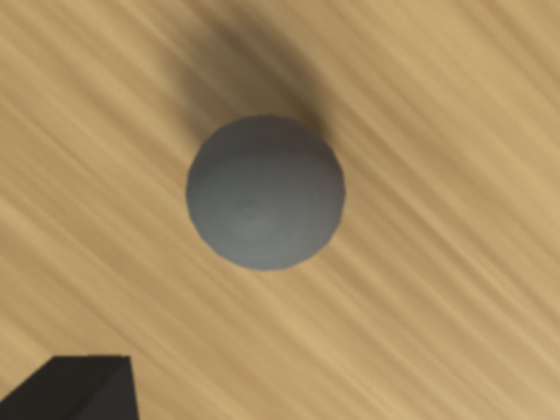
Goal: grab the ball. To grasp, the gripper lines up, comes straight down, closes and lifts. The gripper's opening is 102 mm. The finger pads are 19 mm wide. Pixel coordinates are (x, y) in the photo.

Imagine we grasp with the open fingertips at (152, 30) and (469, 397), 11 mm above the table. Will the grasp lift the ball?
Yes.
